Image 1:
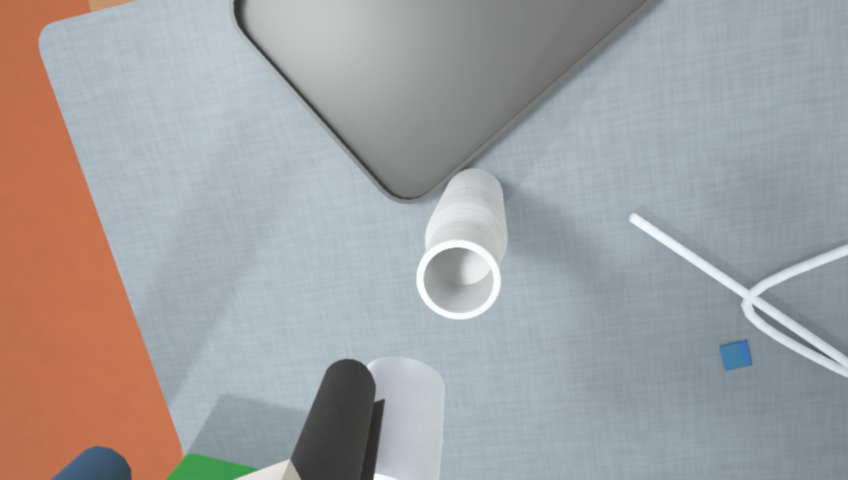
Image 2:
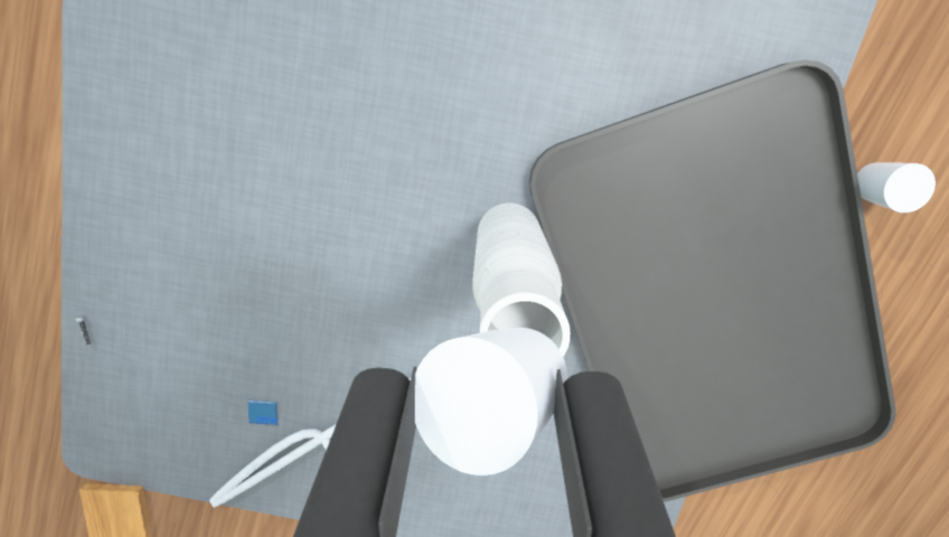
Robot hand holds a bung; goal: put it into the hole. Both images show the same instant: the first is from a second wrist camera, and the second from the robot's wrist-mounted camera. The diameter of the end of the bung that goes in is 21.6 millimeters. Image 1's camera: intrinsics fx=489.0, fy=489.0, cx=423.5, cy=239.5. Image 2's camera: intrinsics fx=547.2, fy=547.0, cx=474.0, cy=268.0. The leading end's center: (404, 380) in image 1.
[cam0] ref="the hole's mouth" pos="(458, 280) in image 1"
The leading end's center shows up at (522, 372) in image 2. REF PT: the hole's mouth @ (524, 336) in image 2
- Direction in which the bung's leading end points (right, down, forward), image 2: [0.41, -0.04, 0.91]
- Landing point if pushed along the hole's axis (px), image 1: (428, 302)
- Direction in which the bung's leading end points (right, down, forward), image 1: [0.17, -0.67, 0.73]
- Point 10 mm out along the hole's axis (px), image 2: (527, 350)
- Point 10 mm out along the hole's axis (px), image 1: (456, 292)
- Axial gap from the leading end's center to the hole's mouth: 47 mm
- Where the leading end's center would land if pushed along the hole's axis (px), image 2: (513, 299)
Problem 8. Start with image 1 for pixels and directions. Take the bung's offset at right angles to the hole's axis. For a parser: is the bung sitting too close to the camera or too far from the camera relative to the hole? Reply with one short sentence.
It is too far from the camera.
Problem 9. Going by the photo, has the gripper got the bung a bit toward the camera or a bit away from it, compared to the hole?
A bit away from the camera, 10 mm.
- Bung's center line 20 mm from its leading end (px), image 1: (385, 466)
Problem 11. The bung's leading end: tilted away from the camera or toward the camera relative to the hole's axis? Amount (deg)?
Toward, 26 degrees
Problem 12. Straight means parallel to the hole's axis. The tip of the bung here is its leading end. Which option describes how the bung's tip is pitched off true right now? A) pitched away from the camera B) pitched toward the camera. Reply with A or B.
B
